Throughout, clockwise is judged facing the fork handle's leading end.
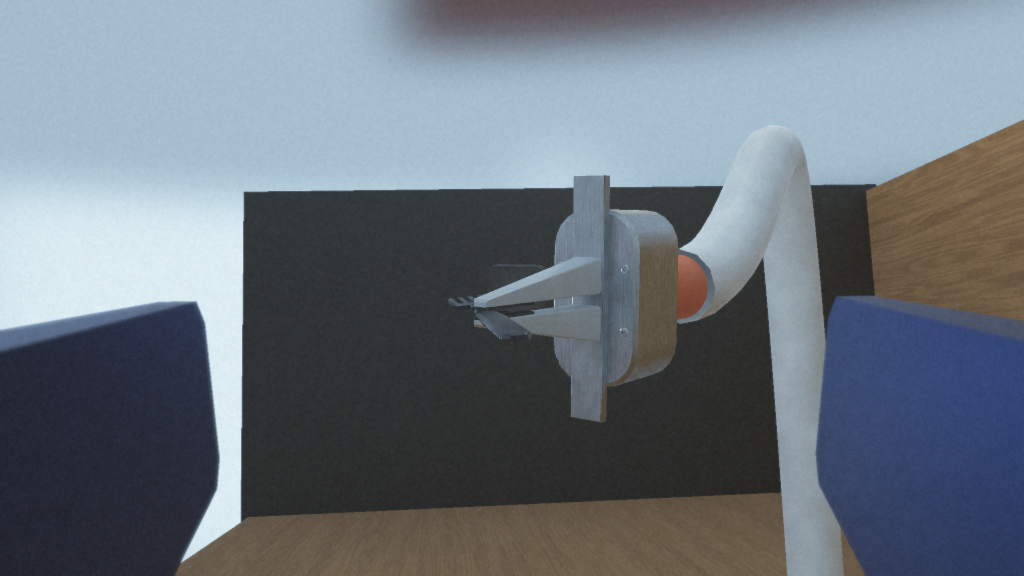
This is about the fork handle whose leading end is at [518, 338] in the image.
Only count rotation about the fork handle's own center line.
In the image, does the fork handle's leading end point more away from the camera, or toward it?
Toward
